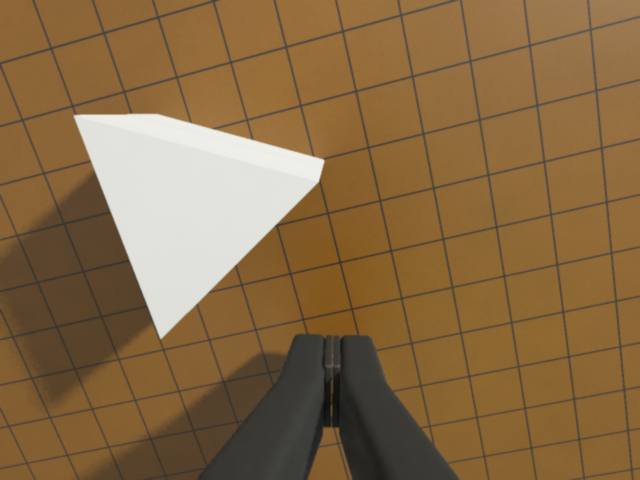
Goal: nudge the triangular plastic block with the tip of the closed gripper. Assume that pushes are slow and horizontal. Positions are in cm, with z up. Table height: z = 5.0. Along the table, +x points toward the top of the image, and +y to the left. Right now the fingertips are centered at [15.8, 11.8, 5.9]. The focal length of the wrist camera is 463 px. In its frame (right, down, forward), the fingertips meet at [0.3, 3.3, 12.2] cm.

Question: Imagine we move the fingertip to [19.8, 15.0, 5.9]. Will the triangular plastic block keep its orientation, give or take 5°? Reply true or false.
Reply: false

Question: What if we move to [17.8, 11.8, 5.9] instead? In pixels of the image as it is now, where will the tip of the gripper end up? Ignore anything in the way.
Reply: [333, 292]
